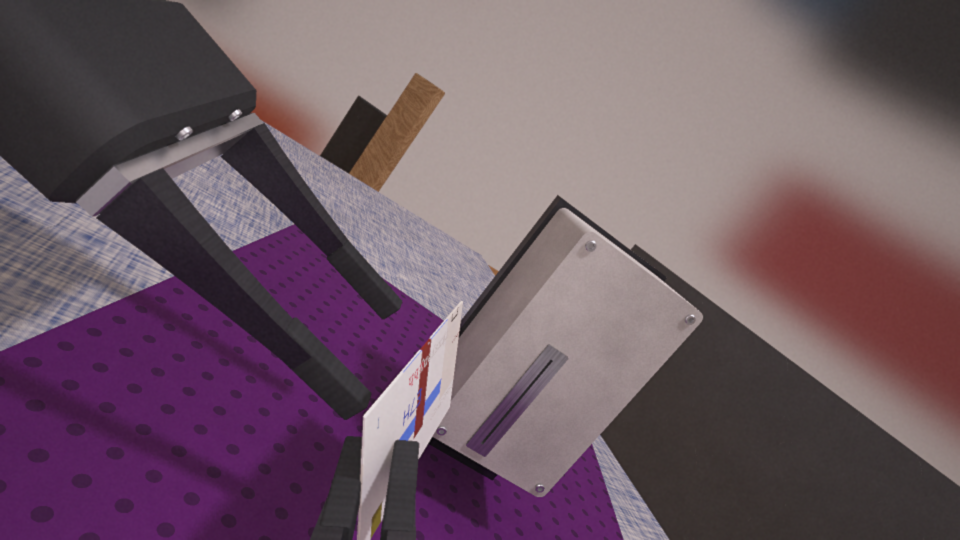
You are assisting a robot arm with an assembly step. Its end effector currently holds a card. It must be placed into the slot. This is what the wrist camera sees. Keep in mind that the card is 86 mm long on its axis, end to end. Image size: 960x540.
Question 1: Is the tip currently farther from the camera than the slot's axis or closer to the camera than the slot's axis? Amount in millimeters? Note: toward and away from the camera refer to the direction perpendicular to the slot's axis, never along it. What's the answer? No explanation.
closer, 31.3 mm
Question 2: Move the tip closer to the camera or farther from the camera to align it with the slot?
farther
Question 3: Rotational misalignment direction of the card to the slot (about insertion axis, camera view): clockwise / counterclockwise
counterclockwise
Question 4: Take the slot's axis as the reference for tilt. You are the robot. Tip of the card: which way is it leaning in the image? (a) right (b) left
a
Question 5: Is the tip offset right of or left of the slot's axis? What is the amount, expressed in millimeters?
left, 24.3 mm
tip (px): (455, 356)
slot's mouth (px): (516, 403)
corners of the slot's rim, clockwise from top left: (549, 360), (551, 362), (484, 443), (481, 441)
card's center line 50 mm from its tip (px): (409, 421)
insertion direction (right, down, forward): [-0.06, -0.31, 0.95]
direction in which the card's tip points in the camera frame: [0.28, -0.32, 0.90]
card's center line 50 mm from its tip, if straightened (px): (457, 421)
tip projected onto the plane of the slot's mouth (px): (455, 351)
